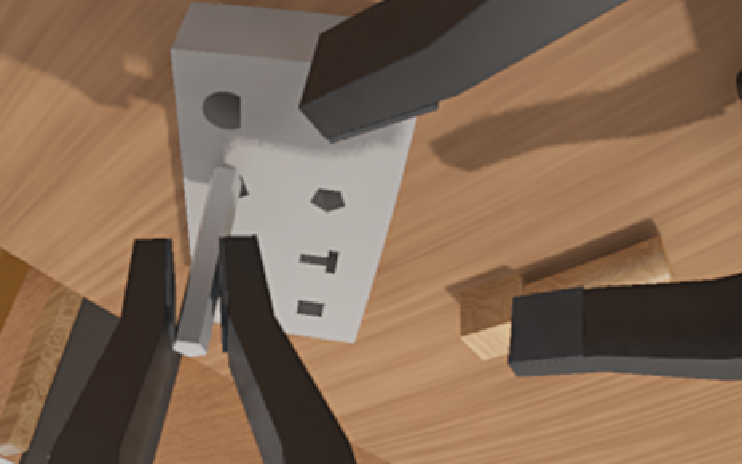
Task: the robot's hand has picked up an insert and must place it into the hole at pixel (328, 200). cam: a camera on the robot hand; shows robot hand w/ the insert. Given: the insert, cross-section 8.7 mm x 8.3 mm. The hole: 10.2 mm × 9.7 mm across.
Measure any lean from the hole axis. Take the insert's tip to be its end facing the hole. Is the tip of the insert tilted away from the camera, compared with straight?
No
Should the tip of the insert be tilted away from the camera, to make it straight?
Yes
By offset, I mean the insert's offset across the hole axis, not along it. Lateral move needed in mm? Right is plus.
29.1 mm
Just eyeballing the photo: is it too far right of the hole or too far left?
It's too far left.
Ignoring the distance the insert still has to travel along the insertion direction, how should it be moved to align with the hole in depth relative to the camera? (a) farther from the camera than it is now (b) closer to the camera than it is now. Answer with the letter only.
a
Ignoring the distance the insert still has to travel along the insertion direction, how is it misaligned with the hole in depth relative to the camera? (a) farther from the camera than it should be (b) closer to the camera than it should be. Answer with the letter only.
b
